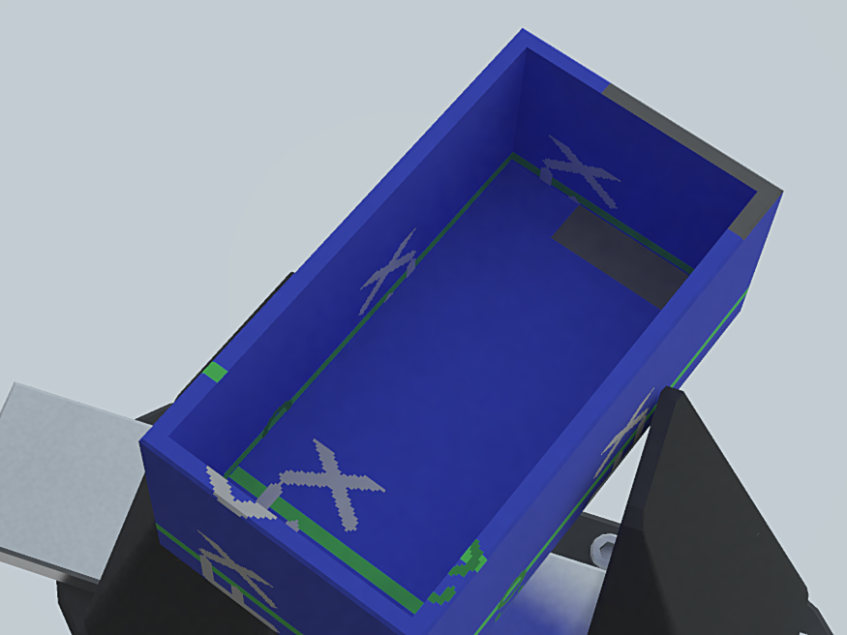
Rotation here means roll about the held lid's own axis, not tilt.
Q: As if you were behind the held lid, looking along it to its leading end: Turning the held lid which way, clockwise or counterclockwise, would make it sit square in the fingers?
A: clockwise
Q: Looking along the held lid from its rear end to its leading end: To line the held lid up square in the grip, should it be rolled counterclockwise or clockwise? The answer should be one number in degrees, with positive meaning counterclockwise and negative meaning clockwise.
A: -19
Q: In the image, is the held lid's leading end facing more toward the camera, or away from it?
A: toward
